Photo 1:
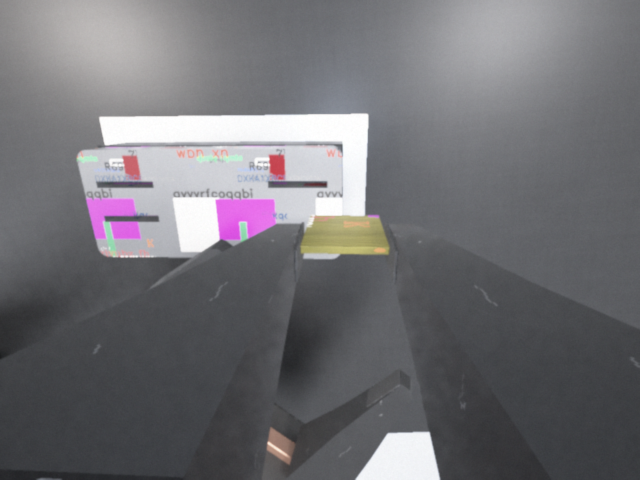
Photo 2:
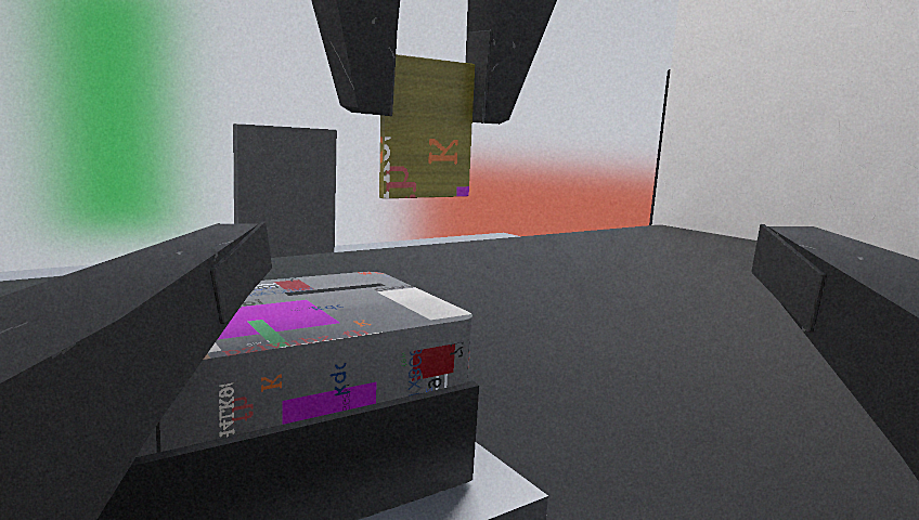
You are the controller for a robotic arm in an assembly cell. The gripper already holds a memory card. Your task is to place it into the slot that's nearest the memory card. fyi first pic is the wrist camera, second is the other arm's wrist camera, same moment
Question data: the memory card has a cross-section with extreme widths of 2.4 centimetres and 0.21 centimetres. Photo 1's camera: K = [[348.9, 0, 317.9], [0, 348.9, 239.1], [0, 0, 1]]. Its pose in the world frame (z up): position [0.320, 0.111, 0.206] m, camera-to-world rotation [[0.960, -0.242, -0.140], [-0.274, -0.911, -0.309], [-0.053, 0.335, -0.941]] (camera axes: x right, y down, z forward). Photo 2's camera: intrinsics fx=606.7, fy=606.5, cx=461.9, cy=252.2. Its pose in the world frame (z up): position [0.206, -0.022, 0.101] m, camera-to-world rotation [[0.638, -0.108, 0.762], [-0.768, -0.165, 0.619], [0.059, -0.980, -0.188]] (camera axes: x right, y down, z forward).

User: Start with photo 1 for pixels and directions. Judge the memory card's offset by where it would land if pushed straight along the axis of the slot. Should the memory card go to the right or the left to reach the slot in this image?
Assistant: The left
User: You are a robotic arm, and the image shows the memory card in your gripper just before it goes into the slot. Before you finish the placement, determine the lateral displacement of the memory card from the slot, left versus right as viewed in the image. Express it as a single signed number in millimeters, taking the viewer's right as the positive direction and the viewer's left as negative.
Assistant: +19.1 mm
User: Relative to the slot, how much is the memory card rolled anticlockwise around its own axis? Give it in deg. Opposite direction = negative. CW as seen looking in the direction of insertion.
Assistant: 0
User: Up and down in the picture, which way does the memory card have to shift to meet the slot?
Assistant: Up
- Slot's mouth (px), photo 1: [297, 184]
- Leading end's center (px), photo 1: [344, 217]
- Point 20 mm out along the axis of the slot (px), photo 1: [291, 195]
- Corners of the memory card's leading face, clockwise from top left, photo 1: [310, 214], [378, 215], [378, 221], [310, 220]
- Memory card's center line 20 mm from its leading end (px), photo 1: [344, 236]
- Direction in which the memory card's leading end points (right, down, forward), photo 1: [0.07, -0.34, 0.94]
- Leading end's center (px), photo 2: [425, 197]
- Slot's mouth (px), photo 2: [337, 289]
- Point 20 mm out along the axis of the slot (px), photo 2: [338, 206]
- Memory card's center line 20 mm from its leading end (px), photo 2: [428, 112]
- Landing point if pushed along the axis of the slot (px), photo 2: [421, 289]
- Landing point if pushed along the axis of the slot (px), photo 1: [343, 202]
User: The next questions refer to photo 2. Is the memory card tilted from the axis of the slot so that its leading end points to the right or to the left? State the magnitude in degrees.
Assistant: 1° right
